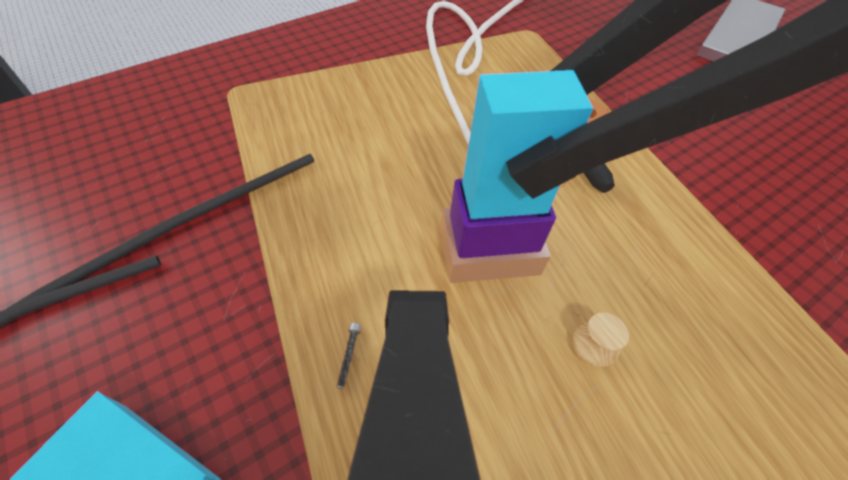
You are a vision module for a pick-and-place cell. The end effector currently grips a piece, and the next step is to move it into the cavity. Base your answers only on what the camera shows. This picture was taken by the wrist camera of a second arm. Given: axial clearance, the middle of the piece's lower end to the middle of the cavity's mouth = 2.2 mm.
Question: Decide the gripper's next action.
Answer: Shift the piece 1 mm away from the camera. Then slide it straight in.
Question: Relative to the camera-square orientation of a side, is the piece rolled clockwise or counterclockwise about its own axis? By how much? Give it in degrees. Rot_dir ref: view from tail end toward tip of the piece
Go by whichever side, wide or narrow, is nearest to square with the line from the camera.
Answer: counterclockwise, 25°
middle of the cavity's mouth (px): [504, 198]
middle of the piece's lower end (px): [504, 197]
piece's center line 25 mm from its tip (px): [514, 160]
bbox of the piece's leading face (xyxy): [462, 177, 548, 219]
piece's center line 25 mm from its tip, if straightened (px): [514, 160]
